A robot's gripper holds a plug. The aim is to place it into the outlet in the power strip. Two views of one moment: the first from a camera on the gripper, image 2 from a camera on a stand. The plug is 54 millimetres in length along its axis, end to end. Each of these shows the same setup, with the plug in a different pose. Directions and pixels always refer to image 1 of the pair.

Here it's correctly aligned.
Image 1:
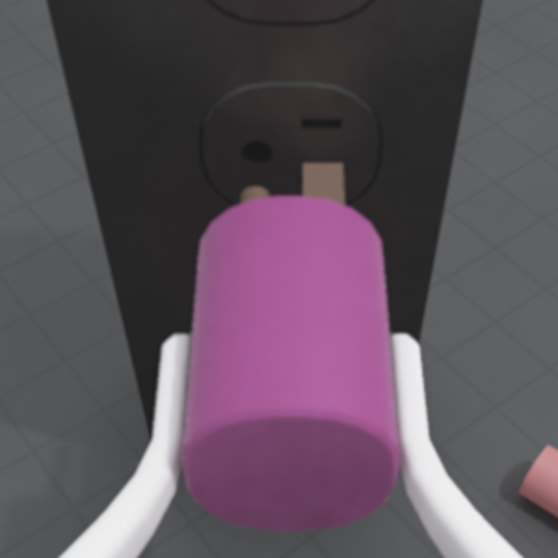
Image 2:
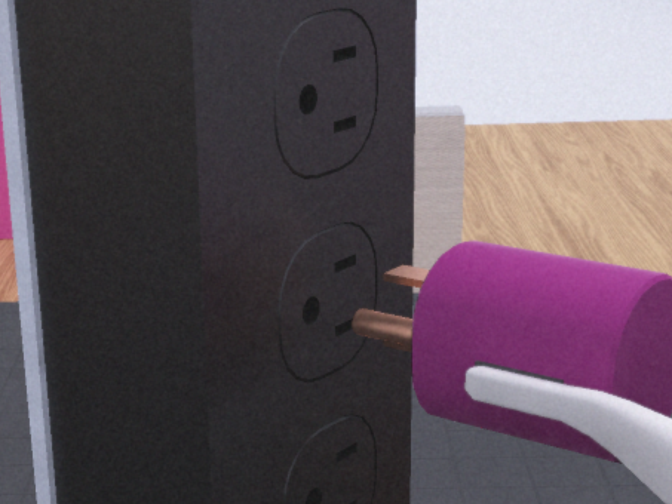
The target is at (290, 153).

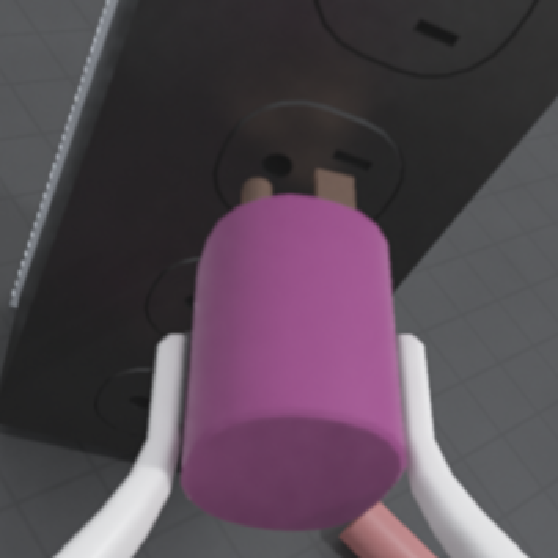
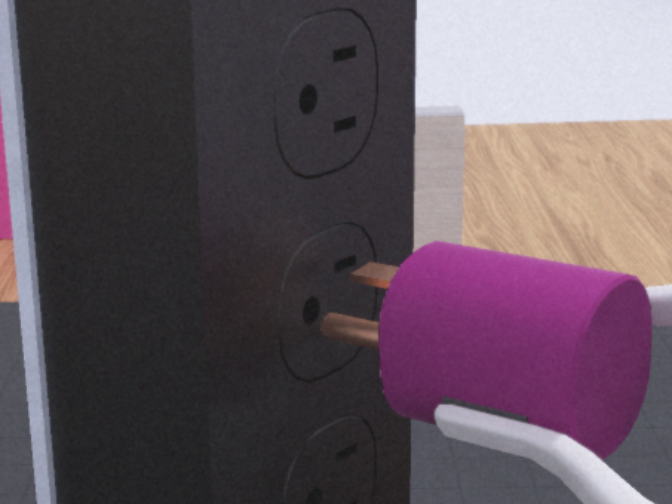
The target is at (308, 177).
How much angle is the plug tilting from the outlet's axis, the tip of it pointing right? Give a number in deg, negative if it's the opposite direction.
0

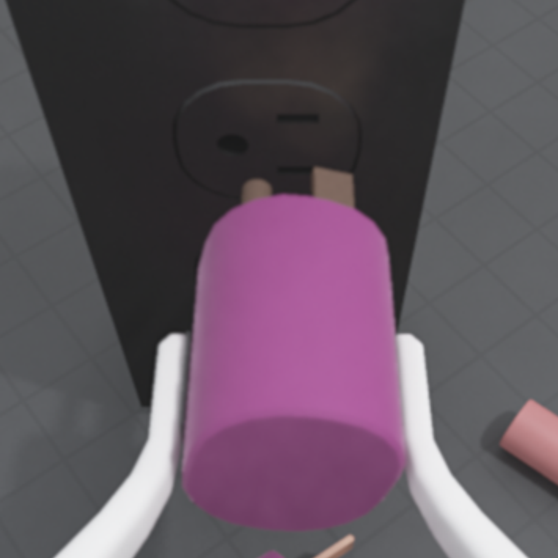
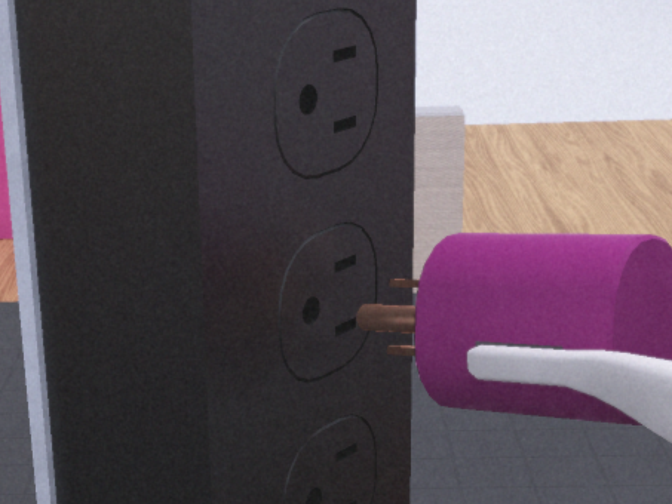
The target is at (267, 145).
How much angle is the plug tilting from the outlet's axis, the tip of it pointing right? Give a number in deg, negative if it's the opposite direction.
0

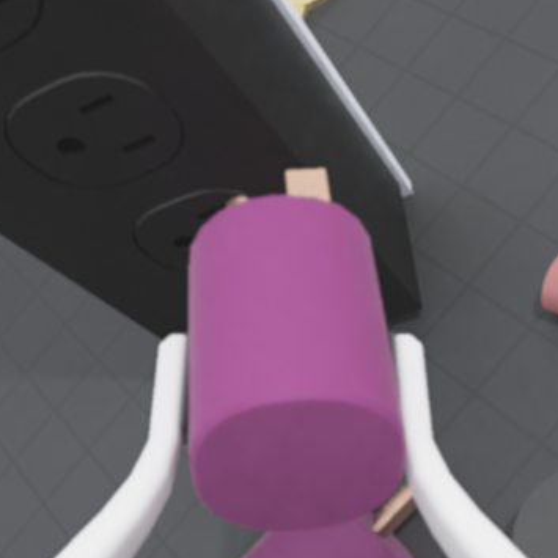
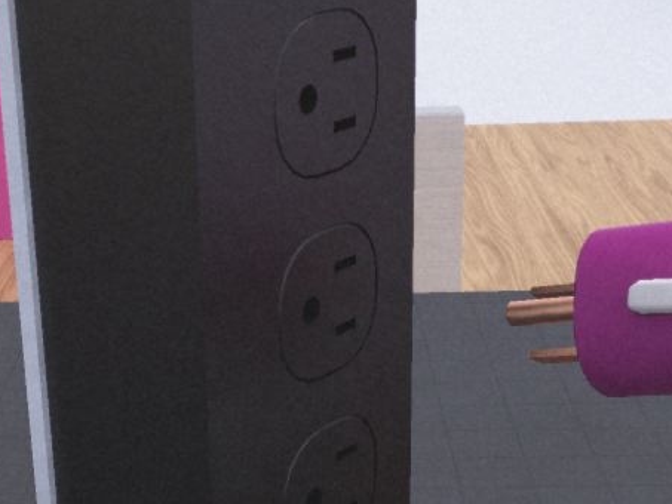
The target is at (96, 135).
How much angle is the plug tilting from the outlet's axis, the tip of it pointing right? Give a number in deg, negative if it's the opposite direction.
2

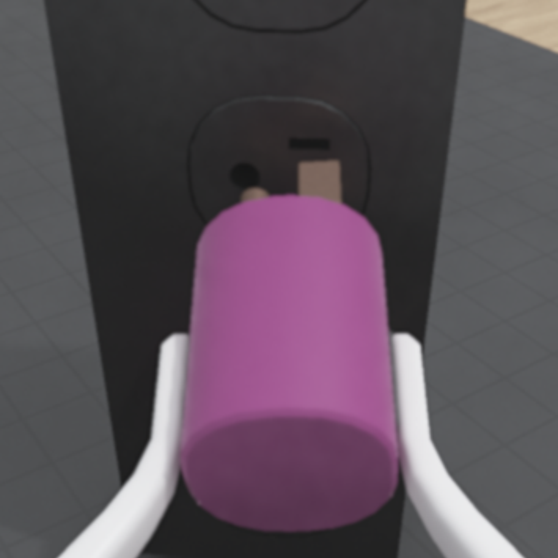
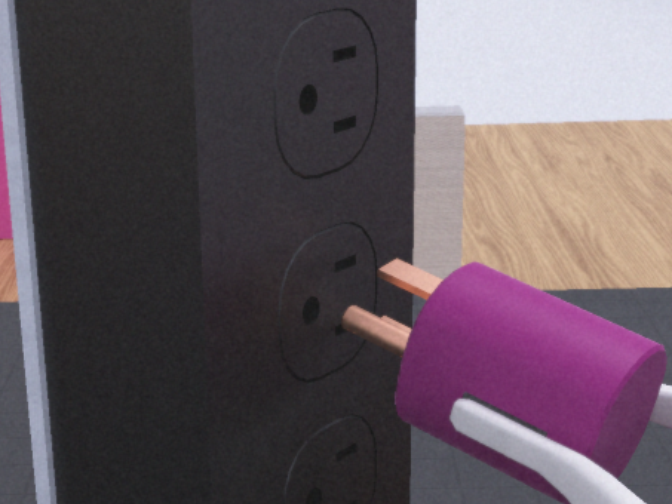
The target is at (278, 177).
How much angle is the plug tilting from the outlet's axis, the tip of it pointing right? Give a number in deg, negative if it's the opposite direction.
-4

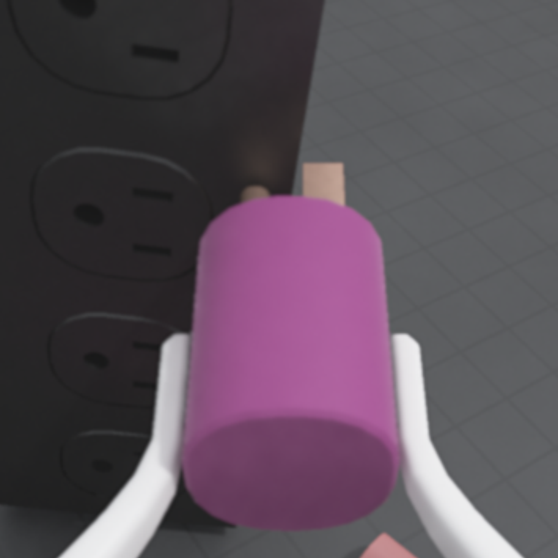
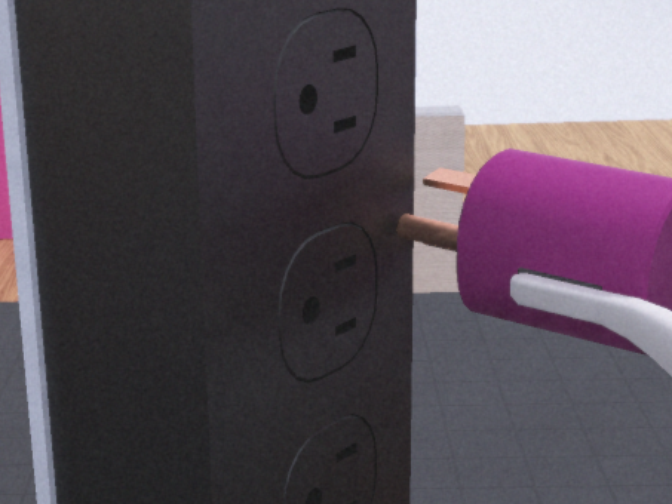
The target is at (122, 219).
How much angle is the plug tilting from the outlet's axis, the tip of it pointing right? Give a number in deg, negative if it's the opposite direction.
-3
